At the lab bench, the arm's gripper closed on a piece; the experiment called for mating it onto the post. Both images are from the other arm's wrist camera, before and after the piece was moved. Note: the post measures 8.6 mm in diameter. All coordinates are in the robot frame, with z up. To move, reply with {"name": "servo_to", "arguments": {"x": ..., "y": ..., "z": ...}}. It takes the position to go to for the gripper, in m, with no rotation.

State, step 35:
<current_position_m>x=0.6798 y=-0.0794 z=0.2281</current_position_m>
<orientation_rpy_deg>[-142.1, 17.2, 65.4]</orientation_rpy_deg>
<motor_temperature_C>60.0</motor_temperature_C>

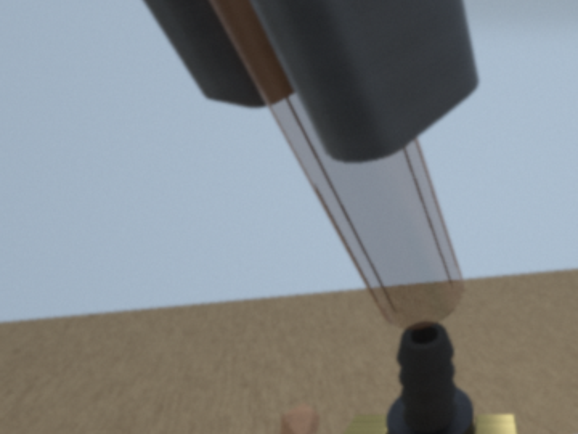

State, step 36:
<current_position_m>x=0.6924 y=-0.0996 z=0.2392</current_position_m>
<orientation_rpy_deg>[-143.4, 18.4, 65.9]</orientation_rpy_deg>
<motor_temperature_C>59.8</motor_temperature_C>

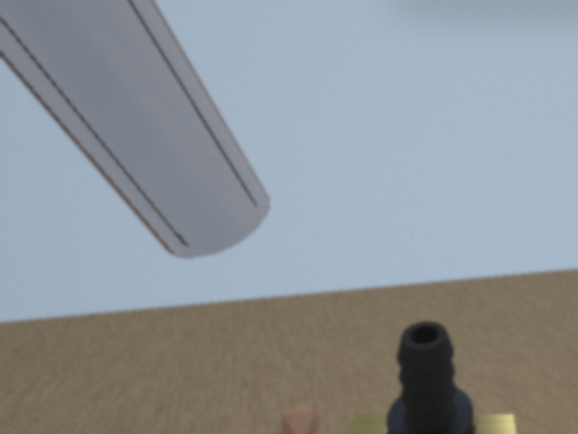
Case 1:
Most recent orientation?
[-143.4, 18.4, 65.9]

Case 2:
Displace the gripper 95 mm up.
{"name": "servo_to", "arguments": {"x": 0.6924, "y": -0.0996, "z": 0.3342}}

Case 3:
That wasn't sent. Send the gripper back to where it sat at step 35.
{"name": "servo_to", "arguments": {"x": 0.6798, "y": -0.0794, "z": 0.2281}}
